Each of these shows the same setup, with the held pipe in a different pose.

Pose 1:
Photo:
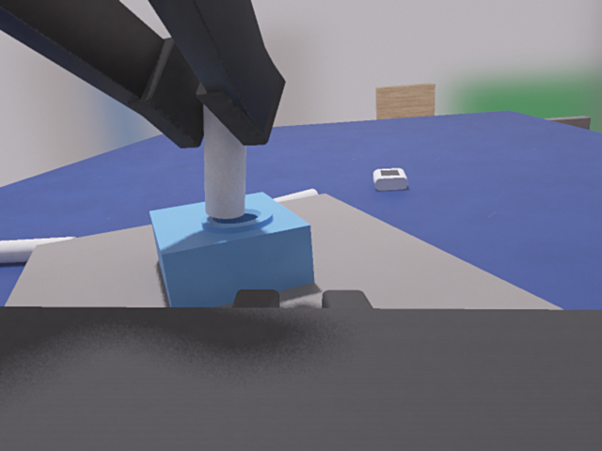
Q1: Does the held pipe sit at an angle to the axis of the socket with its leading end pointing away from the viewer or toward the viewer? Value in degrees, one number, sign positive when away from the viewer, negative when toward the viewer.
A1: 6.2
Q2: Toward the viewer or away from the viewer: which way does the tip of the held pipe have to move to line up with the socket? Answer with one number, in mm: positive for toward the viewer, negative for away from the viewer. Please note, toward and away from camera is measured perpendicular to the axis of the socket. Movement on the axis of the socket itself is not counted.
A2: 2
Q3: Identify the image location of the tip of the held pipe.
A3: [225, 211]
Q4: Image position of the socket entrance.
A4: [237, 215]
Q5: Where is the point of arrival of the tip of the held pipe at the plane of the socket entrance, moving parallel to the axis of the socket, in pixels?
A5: [225, 215]
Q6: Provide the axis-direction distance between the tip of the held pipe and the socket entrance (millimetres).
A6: 2 mm

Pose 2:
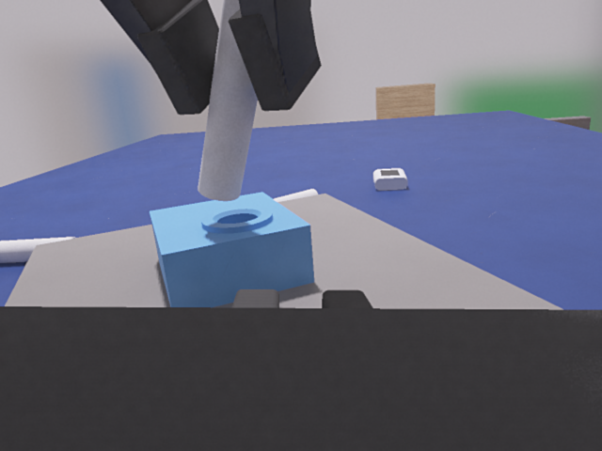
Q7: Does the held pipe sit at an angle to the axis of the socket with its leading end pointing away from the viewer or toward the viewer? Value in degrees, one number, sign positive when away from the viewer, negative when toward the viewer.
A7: 12.8
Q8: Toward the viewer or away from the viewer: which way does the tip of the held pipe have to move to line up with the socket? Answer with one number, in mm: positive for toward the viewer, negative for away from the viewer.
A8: -6
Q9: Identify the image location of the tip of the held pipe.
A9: [219, 191]
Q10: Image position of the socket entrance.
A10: [237, 215]
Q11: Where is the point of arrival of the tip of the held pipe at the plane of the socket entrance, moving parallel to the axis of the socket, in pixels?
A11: [223, 222]
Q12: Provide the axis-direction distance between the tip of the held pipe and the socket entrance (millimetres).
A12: 12 mm

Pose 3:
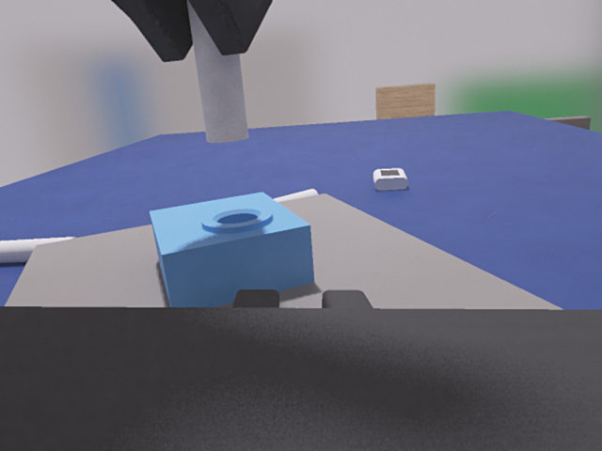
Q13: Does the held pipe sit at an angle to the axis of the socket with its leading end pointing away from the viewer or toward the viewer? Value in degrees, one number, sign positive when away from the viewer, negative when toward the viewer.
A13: 0.4
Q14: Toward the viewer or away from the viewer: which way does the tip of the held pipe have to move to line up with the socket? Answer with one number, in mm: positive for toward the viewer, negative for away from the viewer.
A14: 0
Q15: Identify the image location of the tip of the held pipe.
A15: [227, 139]
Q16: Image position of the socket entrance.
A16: [237, 215]
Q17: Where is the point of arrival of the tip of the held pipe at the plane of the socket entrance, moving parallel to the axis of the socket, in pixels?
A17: [237, 215]
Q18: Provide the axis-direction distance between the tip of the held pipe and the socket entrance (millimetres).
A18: 29 mm

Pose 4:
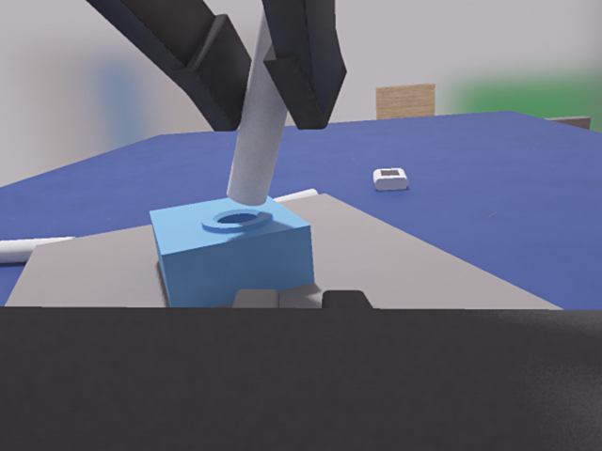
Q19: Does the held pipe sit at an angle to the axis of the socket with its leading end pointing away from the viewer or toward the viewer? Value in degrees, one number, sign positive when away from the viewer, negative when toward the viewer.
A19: 13.6
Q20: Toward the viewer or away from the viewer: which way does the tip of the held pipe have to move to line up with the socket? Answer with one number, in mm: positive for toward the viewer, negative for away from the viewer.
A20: -1
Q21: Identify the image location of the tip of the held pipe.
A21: [246, 196]
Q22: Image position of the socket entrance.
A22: [237, 215]
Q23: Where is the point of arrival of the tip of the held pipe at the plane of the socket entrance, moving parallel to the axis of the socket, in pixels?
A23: [249, 215]
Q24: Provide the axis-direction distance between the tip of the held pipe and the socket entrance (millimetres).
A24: 8 mm

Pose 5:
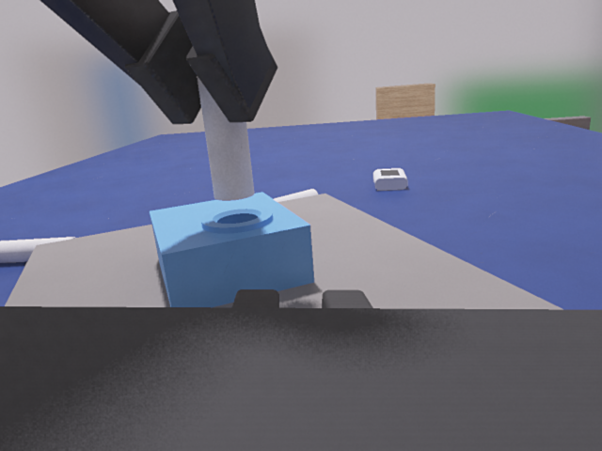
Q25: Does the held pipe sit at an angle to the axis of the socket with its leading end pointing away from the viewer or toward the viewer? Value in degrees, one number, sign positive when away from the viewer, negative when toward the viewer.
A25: 0.0
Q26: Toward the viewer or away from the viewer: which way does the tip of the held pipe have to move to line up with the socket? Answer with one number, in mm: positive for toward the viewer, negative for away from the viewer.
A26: 0
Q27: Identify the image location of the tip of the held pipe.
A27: [234, 195]
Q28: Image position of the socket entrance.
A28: [237, 215]
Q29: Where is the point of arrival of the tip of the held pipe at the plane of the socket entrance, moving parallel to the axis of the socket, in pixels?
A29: [237, 215]
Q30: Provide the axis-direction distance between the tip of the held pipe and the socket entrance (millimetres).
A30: 8 mm

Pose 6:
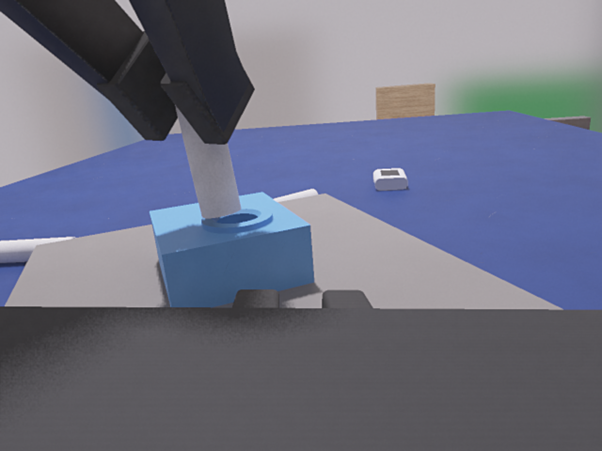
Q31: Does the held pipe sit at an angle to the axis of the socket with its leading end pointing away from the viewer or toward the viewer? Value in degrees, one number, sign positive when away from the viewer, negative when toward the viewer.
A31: -4.2
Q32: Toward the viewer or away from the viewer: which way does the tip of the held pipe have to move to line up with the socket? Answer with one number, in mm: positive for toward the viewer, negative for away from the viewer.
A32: -1
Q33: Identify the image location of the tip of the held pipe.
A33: [221, 212]
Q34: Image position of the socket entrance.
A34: [237, 215]
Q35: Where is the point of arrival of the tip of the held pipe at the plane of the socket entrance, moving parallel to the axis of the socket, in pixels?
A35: [222, 218]
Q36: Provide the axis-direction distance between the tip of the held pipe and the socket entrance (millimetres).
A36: 3 mm

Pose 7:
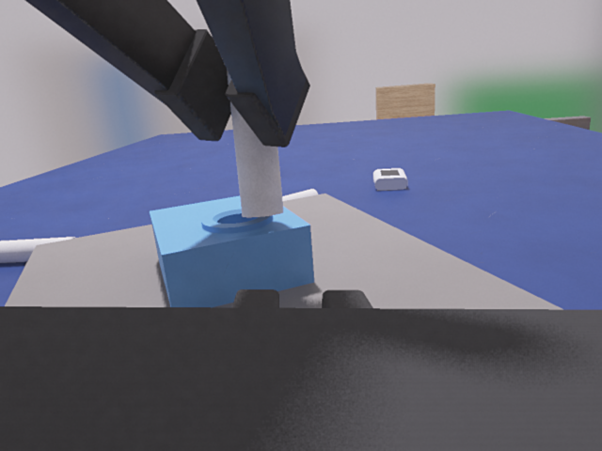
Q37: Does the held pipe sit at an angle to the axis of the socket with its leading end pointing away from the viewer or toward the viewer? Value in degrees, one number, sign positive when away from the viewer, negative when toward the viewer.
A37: -10.8
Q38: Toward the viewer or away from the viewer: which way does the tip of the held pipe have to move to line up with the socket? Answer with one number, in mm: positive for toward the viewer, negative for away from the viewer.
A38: -10
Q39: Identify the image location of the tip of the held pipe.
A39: [262, 214]
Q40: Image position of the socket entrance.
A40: [237, 215]
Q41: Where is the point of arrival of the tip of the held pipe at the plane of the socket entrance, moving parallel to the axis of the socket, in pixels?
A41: [263, 220]
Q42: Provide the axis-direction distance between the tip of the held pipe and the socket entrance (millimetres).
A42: 3 mm

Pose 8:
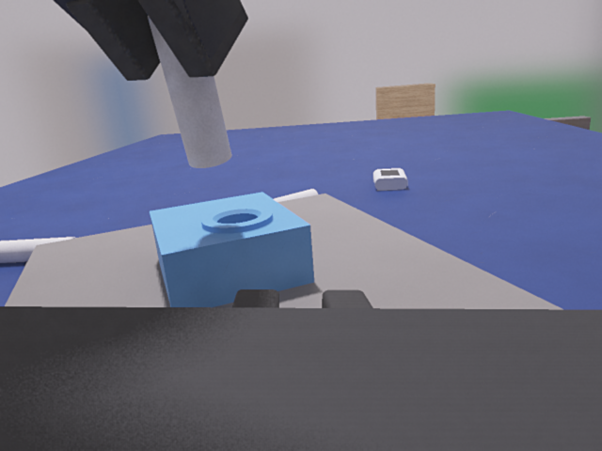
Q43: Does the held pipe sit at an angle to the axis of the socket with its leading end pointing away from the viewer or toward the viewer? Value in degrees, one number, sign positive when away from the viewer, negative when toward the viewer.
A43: 11.7
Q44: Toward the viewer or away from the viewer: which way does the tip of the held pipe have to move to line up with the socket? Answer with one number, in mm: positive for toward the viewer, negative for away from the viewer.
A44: -7
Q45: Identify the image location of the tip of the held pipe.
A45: [210, 159]
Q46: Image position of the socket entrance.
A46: [237, 215]
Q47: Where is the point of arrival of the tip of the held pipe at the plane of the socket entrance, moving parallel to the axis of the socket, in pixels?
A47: [219, 223]
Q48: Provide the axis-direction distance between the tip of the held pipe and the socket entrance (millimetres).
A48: 24 mm
